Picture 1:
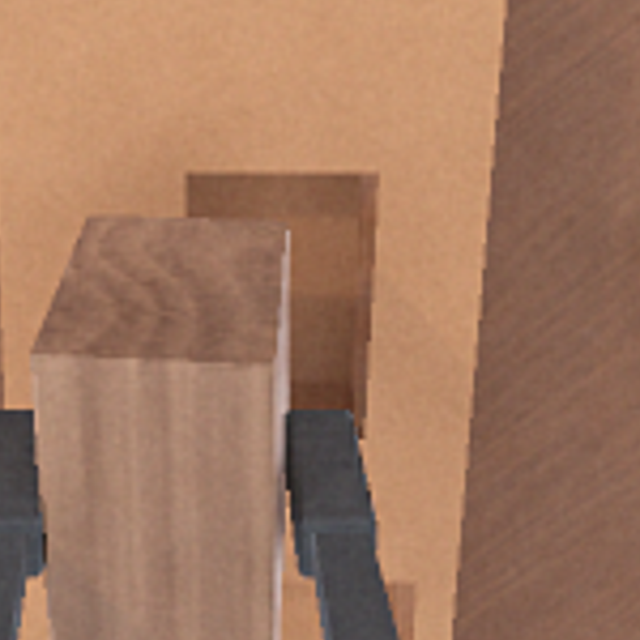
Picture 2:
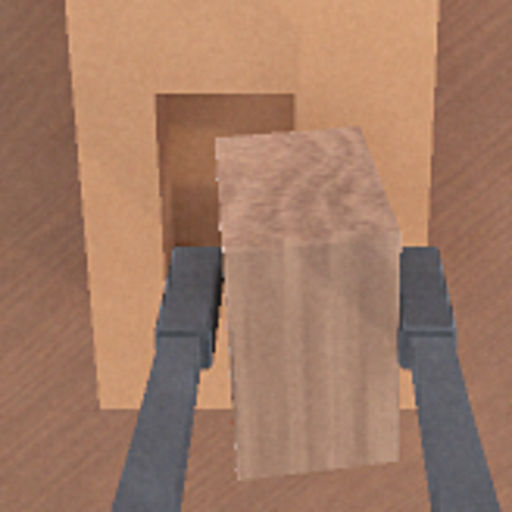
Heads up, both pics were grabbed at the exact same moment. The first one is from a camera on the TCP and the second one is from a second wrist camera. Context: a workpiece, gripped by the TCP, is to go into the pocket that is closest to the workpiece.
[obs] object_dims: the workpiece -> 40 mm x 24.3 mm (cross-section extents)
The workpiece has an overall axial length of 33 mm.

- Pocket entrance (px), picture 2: (227,193)

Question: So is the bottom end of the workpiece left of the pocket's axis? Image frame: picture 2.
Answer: No

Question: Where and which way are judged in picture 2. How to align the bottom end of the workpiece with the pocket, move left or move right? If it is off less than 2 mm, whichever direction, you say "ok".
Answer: Left
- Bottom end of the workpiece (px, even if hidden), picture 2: (291,233)
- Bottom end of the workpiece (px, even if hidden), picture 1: (190,359)

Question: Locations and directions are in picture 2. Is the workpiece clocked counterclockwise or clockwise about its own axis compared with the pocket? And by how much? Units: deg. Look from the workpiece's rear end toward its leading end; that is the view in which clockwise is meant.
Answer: Counterclockwise, 1 degree

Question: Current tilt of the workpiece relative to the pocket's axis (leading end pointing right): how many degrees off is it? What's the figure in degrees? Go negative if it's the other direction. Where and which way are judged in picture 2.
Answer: -7

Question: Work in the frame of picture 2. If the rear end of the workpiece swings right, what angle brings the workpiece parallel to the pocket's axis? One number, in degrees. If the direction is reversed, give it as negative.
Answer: -7
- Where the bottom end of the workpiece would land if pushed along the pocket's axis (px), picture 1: (189,308)
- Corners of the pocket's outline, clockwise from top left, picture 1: (185,171), (379,171), (364,439), (184,439)
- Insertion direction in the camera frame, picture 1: [0.00, -0.31, 0.95]
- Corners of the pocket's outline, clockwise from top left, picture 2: (154,93), (295,93), (295,285), (164,285)
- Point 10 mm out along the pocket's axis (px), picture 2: (223,223)
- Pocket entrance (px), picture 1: (278,310)
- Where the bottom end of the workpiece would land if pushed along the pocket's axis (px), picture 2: (292,194)
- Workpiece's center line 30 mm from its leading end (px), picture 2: (313,351)
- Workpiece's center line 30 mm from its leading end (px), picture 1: (159,516)
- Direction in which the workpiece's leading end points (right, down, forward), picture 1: [0.12, -0.31, 0.94]
